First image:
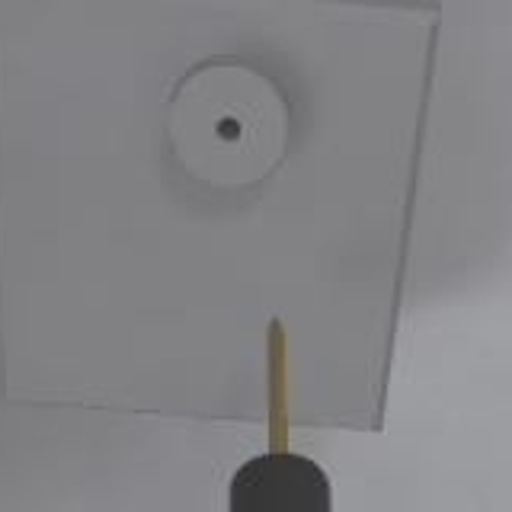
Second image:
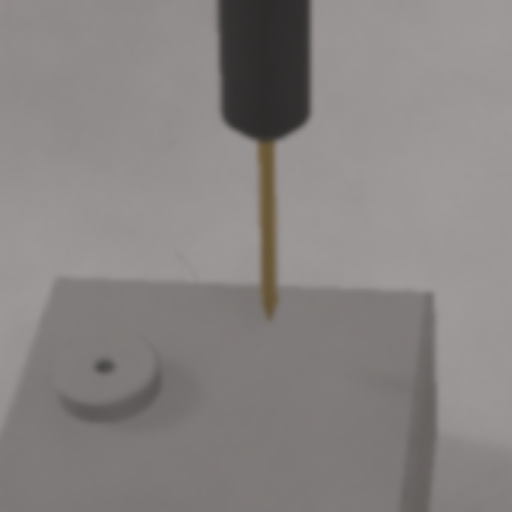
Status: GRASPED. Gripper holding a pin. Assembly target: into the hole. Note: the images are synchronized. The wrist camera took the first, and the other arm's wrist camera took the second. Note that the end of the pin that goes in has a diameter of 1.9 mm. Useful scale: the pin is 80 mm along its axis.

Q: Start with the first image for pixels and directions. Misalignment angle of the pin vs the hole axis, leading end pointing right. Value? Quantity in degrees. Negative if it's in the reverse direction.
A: -3
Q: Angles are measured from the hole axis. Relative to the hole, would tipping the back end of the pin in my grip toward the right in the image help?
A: No
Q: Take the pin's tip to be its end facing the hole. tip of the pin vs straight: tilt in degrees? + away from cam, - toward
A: -3°
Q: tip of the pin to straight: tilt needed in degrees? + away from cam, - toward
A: +3°
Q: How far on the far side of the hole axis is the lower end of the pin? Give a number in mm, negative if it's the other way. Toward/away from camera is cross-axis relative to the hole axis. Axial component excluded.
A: 19
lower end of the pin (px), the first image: [274, 317]
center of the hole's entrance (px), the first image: [229, 131]
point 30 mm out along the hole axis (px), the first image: [209, 282]
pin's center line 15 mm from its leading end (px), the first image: [277, 401]
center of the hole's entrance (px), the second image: [105, 364]
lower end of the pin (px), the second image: [269, 321]
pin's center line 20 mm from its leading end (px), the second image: [267, 183]
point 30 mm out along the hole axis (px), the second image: [68, 163]
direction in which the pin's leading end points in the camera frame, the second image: [-0.02, 0.80, 0.60]
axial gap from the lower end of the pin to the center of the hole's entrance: 3 mm
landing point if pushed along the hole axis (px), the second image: [271, 336]
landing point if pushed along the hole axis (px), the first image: [275, 305]
